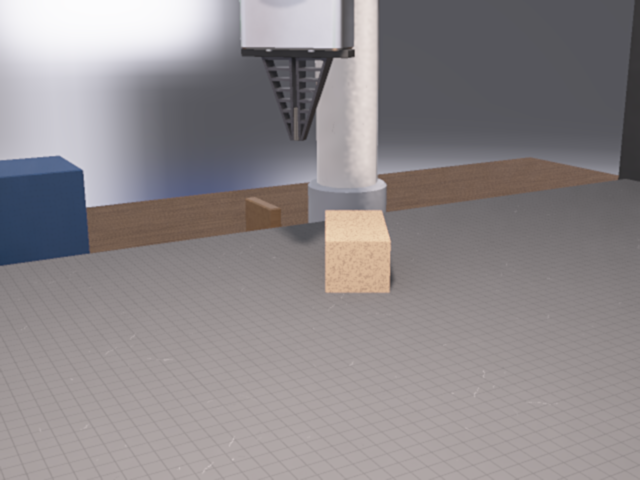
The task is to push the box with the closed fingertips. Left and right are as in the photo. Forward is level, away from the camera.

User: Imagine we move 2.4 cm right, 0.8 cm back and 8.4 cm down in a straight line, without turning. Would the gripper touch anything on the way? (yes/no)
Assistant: yes
